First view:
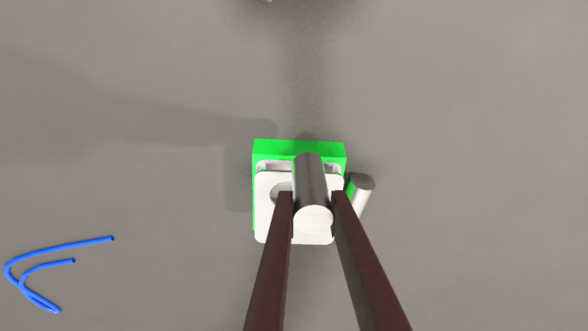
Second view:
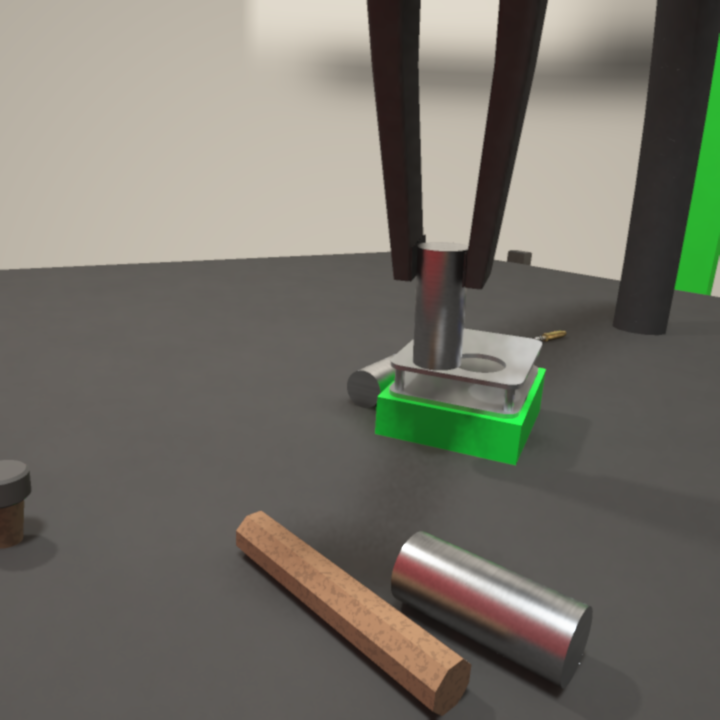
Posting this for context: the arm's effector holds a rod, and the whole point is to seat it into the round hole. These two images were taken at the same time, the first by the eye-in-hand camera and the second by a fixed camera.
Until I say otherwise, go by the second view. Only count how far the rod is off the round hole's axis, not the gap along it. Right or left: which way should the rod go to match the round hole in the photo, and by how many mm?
Right, 20 mm

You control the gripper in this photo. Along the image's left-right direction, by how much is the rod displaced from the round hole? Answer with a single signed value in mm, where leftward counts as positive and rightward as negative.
+20 mm

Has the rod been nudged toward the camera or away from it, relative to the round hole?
Toward it

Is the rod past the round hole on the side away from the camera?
No
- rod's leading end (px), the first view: [307, 165]
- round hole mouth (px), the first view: [287, 195]
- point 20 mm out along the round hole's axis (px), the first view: [287, 213]
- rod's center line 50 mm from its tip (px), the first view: [313, 217]
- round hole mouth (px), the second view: [478, 362]
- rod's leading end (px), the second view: [436, 361]
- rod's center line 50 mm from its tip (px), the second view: [443, 252]
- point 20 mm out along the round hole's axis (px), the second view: [482, 324]
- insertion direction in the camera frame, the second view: [-0.03, 0.94, 0.35]
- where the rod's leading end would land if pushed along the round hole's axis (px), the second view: [435, 382]
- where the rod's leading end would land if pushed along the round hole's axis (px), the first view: [306, 157]
